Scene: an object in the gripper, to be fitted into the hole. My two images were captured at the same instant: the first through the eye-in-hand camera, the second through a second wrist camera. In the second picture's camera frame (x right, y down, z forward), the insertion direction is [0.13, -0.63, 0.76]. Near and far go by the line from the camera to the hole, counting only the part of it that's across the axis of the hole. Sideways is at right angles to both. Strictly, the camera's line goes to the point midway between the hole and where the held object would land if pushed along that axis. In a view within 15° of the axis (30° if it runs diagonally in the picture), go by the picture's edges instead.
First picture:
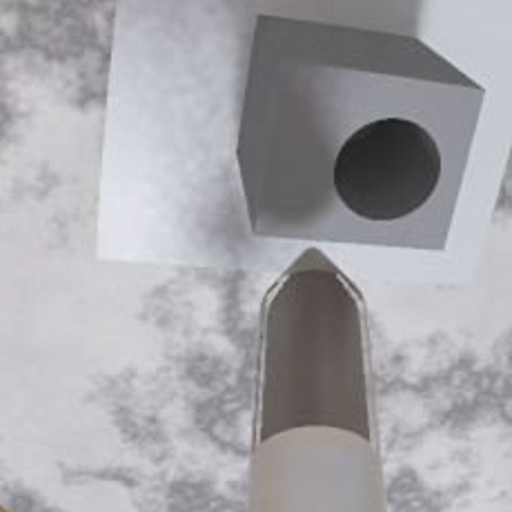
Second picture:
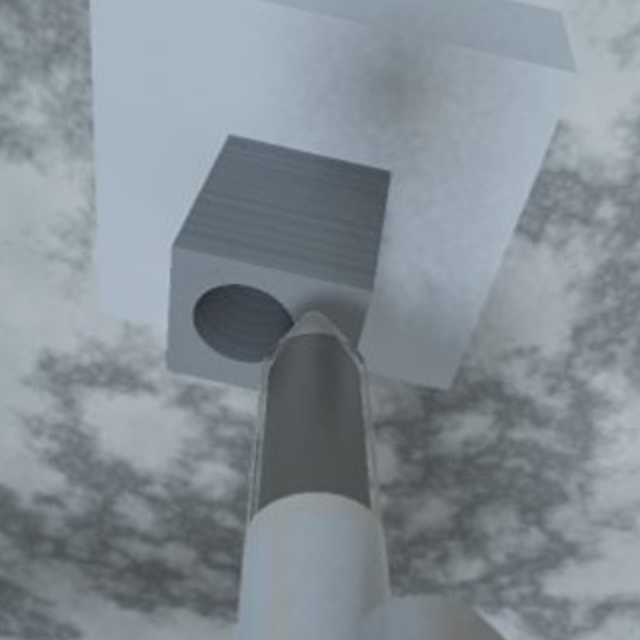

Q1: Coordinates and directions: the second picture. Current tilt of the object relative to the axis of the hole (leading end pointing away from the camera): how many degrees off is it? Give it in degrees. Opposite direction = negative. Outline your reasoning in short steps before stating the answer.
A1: Leading end at (313, 321)
50 mm back along its center line: (314, 544)
If it were straight, that would be at (255, 567)
The difference has a component of 31.2 px closer to the camera
At about 4.23 px/mm, that's 31.2 / 4.23 = 7.4 mm
Its rear end leans asin(7.4 / 50) = 9° that way, so its leading end points farther from the camera
Final answer: +9
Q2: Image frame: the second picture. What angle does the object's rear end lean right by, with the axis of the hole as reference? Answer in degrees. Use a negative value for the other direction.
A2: +7
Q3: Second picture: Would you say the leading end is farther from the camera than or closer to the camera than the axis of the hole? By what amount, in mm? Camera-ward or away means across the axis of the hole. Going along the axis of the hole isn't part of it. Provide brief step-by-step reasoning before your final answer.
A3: The second picture: leading end at (313, 321), hole at (243, 325)
The first picture: leading end at (312, 257), hole at (388, 170)
Let g be the gap along the axis, d the offset away from the second picture's camera, and s the offset to the right in the second picture
s ≈ 12.8 mm
In the second picture it looks -4.7 mm out along the axis: 0.69 g + 0.72 d - 0.04 s = -4.7
In the first picture it looks 5.5 mm out along the axis: 0.45 g - 0.6 d - 0.66 s = 5.5
Solving: g = 10.2 mm, d = -15.6 mm
Final answer: 15.6 mm closer
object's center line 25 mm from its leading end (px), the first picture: (313, 349)
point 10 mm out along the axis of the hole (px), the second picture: (231, 359)
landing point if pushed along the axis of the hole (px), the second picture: (322, 286)
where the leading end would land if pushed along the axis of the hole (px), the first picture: (304, 232)
